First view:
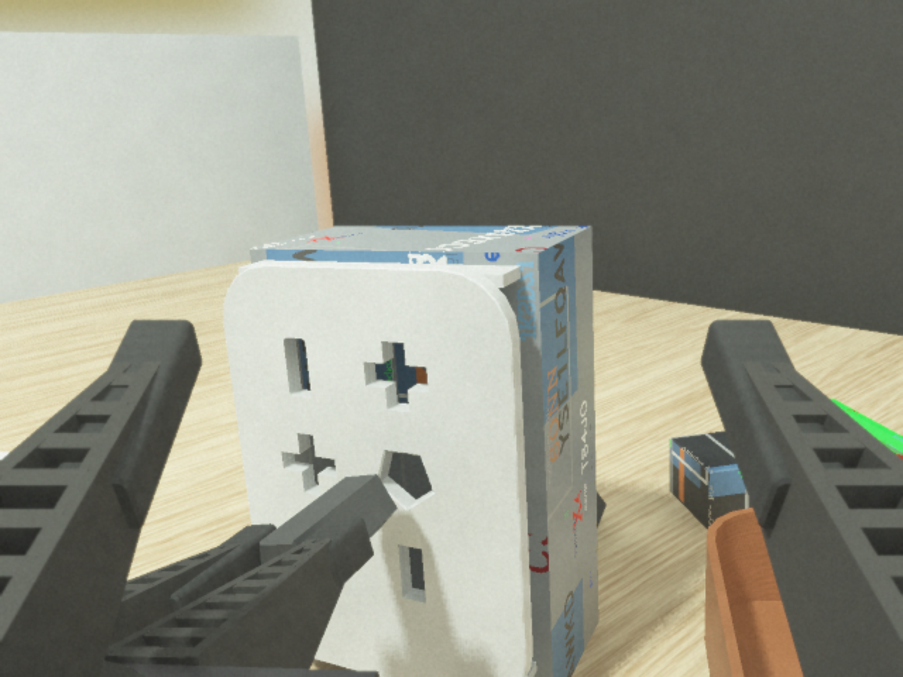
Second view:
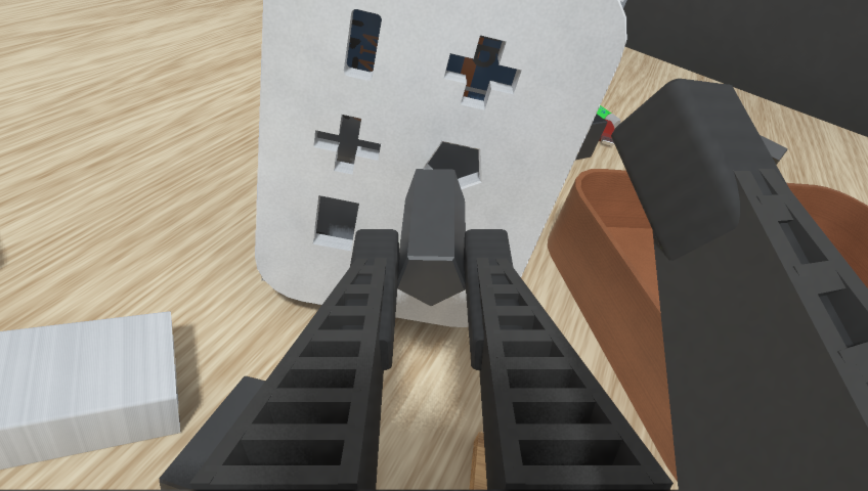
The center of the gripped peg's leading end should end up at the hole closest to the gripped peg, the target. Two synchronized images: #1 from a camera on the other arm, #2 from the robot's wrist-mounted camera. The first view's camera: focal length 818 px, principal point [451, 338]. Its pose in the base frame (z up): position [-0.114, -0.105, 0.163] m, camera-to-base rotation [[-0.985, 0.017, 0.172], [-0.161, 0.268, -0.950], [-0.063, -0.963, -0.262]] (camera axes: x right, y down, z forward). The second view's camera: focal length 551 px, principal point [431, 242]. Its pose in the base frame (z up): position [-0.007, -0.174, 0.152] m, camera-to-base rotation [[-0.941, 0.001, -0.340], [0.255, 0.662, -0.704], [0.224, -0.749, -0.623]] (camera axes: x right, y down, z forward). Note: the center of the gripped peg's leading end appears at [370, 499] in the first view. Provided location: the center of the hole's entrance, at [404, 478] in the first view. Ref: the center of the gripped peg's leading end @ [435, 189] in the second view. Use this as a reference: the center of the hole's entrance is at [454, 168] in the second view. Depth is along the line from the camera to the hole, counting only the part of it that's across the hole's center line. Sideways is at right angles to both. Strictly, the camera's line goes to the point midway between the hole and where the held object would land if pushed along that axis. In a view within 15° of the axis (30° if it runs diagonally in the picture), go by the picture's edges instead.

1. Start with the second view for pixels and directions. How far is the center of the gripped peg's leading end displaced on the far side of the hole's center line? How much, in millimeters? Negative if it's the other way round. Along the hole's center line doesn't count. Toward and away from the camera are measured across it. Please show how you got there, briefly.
The second view: leading end at [435, 189], hole at [454, 168]
The first view: leading end at [370, 499], hole at [404, 478]
Let g be the gap along the axis, d the offset away from the second view's camera, and s the offset to the right in the second view
s ≈ -5.2 mm
In the second view it looks 5.6 mm out along the axis: 0.53 g + 0.85 d + 0.03 s = 5.6
In the first view it looks -1.6 mm across the axis (down is positive): 0.88 d + 0.47 s = -1.6
Solving: g = 9.3 mm, d = 1.0 mm
So: 1.0
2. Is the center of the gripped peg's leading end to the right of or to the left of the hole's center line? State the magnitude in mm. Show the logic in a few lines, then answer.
Leading end at [435, 189], hole at [454, 168]
Gap along the axis ≈ 9.3 mm
Pushed straight in, it lands at [435, 170]
Its miss has a component of 18.7 px left
Scale that way ≈ 3.61 px/mm
Offset = 18.7 / 3.61 = 5.2 mm
So: 5.2 mm left
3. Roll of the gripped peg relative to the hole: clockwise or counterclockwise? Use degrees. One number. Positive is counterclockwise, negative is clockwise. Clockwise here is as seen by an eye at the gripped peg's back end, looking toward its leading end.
13
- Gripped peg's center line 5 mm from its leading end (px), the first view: [359, 508]
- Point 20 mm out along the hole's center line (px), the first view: [363, 513]
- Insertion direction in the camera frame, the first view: [0.43, -0.26, 0.86]
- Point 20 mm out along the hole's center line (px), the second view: [455, 210]
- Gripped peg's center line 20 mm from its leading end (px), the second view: [432, 237]
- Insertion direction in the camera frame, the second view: [0.02, -0.64, 0.77]
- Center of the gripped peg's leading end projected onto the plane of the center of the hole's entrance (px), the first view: [388, 483]
